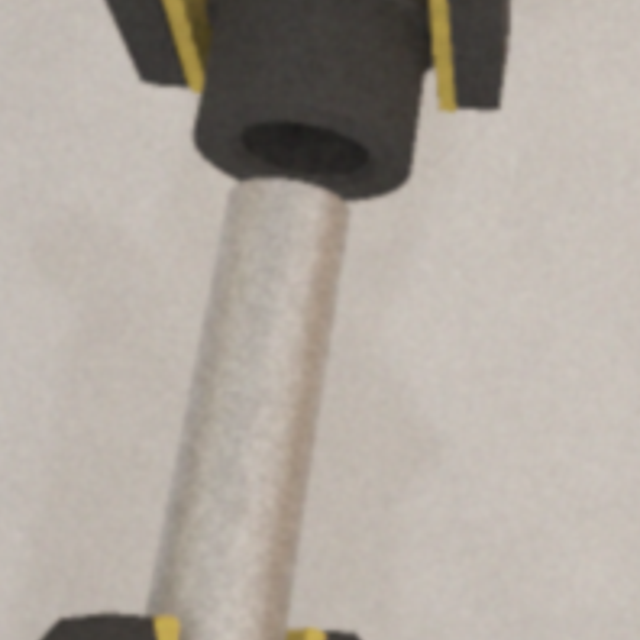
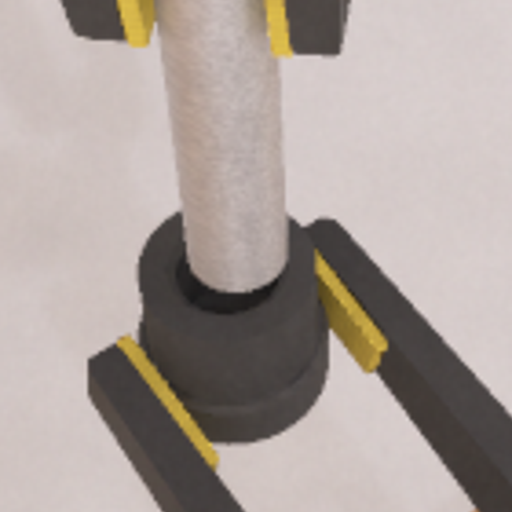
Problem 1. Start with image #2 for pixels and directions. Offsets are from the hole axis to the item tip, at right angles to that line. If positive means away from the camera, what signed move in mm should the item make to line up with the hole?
+2.8 mm

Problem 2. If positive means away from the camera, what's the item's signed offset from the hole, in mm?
-2.8 mm

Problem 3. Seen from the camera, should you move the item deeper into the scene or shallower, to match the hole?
Deeper

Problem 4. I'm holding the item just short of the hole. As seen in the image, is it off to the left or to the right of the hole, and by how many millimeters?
To the right, 1.4 mm

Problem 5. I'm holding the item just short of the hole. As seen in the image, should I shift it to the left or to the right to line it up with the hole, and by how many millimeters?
To the left, 1.4 mm
